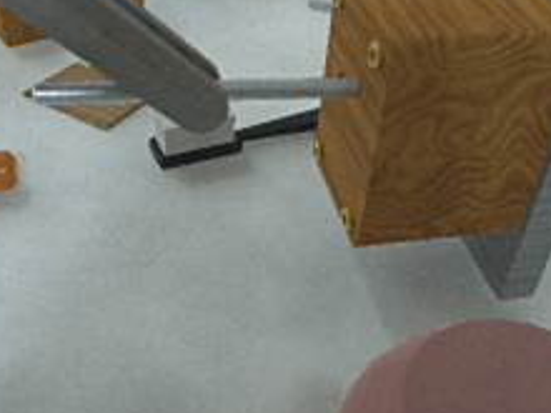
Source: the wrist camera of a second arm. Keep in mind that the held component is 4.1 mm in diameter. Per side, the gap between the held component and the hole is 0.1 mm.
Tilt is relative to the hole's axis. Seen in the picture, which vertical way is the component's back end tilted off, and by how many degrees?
Up, 2°
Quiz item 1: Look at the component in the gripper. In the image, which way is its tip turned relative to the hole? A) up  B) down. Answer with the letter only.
B
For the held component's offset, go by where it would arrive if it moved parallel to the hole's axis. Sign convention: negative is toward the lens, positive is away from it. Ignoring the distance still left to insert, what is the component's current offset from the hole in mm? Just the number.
-14.1
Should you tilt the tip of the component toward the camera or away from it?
away
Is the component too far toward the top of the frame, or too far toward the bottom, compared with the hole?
Too far toward the bottom
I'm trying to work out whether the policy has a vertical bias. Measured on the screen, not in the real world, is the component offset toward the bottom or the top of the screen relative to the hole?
Bottom
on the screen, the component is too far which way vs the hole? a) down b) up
a
